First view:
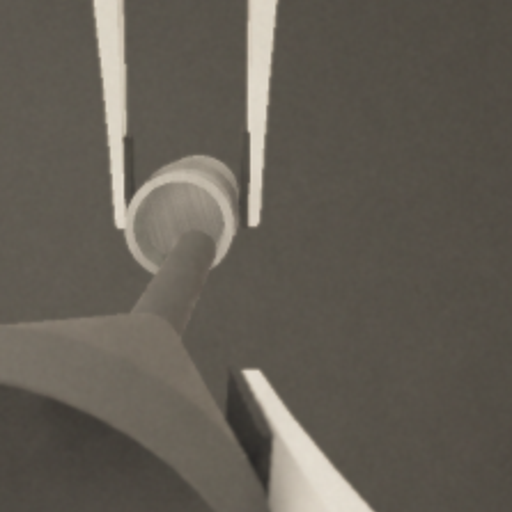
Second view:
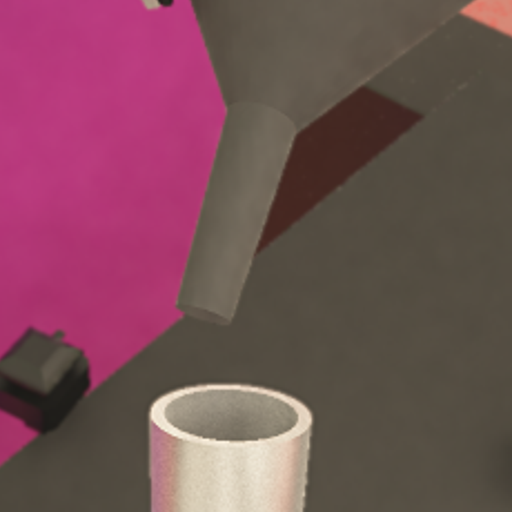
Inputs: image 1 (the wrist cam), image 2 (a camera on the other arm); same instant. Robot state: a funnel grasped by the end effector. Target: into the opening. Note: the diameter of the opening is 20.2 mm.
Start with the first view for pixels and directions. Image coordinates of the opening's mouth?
[178, 226]
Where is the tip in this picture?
[197, 247]
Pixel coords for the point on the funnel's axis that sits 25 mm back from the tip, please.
[158, 320]
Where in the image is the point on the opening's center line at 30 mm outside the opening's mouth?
[168, 242]
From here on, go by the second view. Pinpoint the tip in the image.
[202, 314]
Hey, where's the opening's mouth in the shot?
[231, 413]
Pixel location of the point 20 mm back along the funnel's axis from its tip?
[242, 183]
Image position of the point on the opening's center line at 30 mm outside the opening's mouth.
[240, 205]
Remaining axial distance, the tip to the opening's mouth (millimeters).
14.1 mm
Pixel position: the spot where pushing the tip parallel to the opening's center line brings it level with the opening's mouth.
[200, 404]
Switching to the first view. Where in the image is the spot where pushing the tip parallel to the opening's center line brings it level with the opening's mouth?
[199, 239]
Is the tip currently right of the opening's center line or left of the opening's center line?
right
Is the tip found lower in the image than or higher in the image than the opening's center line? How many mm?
2.8 mm lower
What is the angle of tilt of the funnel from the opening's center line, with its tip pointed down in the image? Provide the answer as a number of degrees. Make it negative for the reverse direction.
-27.1
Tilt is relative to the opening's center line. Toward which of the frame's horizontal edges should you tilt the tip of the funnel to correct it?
Toward the bottom edge
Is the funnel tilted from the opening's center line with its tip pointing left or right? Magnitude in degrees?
13.8 deg right
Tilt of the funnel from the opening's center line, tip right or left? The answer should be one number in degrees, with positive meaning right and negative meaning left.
+13.8
